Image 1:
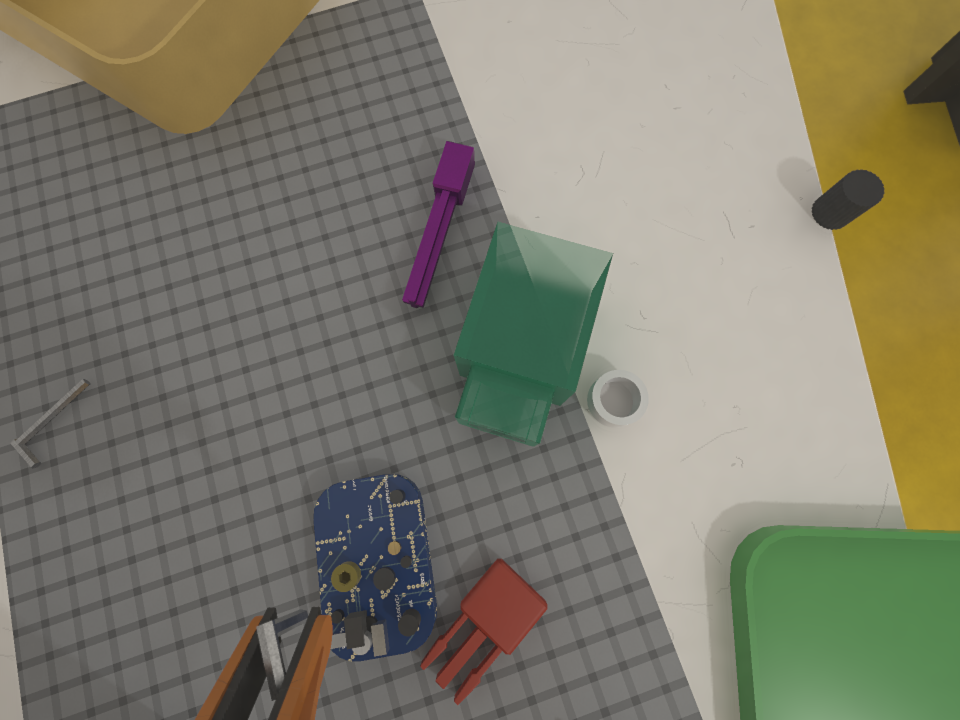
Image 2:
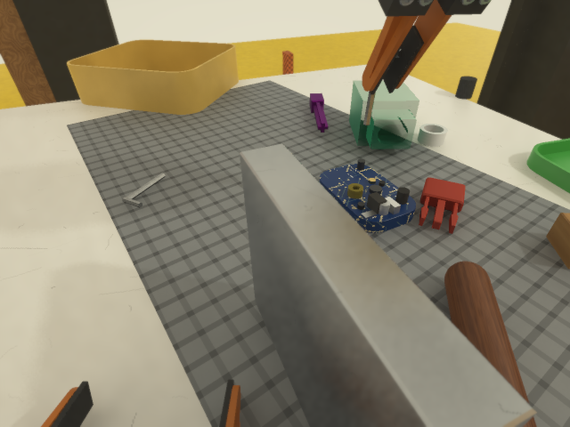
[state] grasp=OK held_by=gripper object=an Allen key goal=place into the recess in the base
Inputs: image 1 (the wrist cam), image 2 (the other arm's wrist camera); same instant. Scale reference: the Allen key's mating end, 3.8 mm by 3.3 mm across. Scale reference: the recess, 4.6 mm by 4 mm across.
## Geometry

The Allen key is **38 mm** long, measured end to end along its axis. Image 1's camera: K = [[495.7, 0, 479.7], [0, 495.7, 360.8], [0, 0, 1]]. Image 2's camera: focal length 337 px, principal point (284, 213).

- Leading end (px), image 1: (302, 616)
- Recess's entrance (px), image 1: (344, 578)
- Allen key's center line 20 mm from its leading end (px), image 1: (285, 624)
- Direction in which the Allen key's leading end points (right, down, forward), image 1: [-0.12, 0.38, 0.92]
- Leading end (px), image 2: (366, 124)
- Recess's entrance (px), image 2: (355, 187)
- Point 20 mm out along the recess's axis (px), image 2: (359, 158)
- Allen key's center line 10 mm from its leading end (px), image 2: (369, 105)
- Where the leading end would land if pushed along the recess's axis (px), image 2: (357, 188)
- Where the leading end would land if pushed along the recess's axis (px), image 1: (344, 583)
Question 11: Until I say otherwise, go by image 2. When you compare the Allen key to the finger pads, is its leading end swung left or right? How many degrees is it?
6° left
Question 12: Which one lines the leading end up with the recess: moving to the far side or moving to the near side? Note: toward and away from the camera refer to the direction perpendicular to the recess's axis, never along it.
Far side
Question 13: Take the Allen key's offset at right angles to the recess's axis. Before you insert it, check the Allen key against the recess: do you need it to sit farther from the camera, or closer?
Farther
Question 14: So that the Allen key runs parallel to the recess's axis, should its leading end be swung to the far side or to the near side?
Far side
